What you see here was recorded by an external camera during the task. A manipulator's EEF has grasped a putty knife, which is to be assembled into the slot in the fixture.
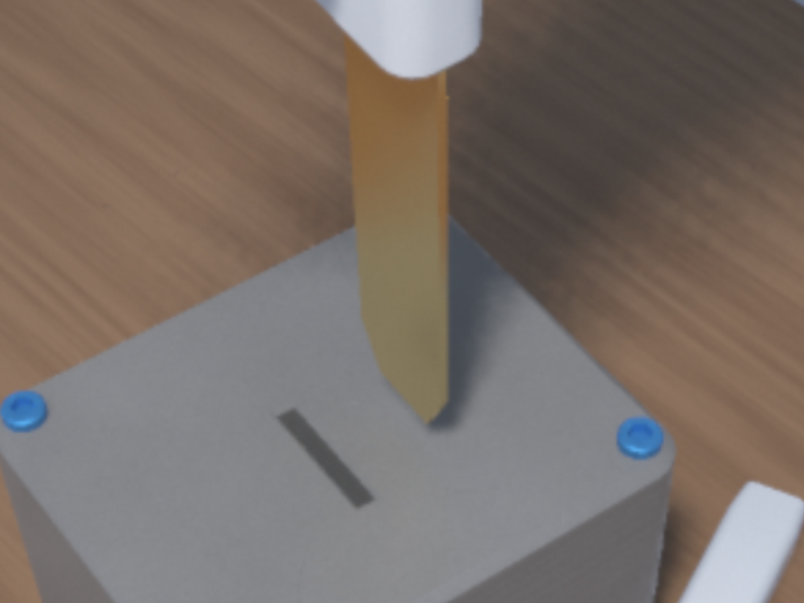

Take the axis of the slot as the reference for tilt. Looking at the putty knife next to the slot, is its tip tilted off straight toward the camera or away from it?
Its tip is tilted off away from the camera.
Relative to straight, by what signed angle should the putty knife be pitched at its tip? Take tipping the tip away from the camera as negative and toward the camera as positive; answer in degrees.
+3°
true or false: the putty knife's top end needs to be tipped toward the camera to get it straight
false
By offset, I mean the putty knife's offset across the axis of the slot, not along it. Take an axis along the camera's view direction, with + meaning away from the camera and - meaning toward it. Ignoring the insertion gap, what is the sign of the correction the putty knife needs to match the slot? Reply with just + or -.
-
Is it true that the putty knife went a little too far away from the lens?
Yes
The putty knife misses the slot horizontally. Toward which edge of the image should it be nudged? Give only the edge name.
left
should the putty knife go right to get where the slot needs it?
no
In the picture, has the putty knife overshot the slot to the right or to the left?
It has overshot to the right.
